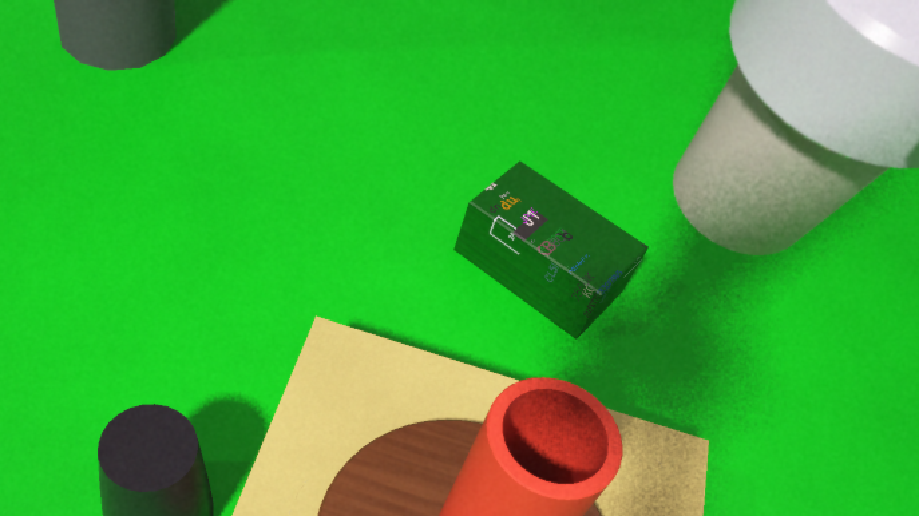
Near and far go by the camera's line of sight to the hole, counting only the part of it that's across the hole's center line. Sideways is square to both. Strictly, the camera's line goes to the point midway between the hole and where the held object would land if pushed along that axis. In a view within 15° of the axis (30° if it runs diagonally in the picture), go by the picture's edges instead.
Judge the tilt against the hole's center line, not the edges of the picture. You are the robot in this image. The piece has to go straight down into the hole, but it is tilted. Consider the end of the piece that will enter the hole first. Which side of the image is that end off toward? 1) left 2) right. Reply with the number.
1

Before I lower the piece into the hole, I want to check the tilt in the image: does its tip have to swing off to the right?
Yes

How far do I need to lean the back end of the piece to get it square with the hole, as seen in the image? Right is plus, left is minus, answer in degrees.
-5°

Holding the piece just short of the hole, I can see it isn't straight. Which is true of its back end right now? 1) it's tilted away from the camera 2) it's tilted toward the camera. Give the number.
2

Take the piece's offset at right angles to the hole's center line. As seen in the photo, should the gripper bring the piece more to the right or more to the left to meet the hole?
It should bring it more to the left.

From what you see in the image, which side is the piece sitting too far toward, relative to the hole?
The right

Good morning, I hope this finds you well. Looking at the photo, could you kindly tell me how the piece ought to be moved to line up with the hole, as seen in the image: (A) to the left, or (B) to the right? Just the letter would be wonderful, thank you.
A
